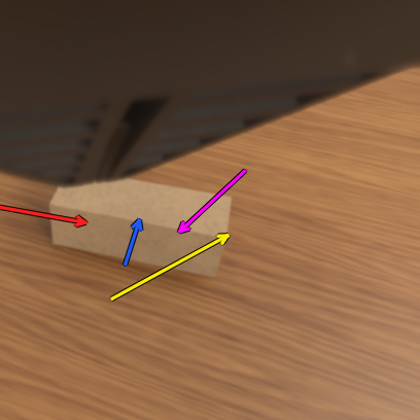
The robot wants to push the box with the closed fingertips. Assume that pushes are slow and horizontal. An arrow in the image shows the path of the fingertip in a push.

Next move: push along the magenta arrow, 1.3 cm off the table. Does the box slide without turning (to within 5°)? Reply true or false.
false
